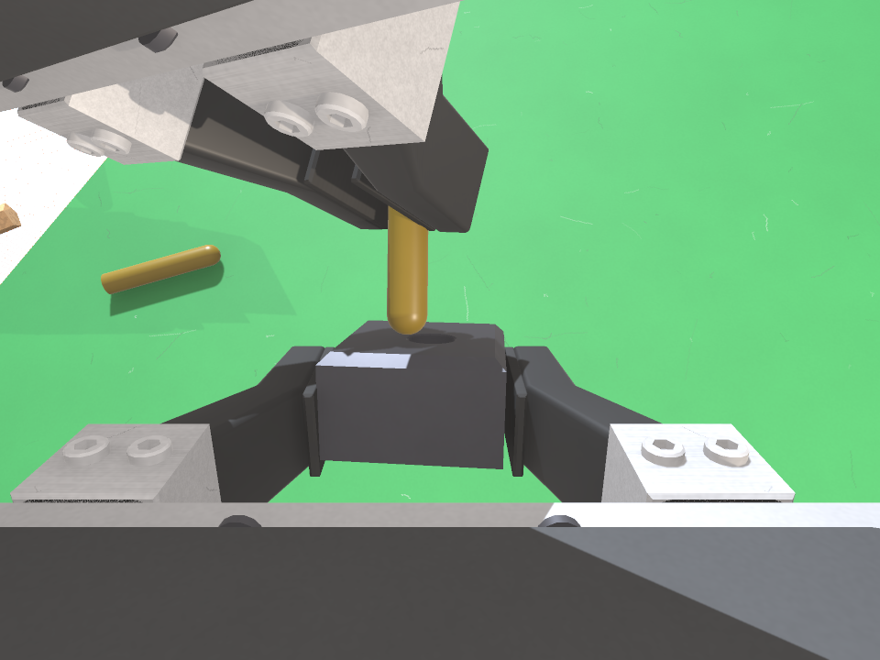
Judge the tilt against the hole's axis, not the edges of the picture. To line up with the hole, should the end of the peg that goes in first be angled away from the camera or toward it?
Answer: away

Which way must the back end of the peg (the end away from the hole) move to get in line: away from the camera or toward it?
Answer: Toward it

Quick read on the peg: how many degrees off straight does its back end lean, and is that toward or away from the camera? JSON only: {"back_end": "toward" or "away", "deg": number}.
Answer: {"back_end": "away", "deg": 14.7}

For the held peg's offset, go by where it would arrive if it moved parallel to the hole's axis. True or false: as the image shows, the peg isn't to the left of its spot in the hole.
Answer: False

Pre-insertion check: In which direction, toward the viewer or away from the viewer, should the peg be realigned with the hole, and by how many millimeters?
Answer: Away from the viewer, 5.8 mm

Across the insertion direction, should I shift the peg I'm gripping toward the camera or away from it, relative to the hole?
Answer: I should shift it away from the camera.
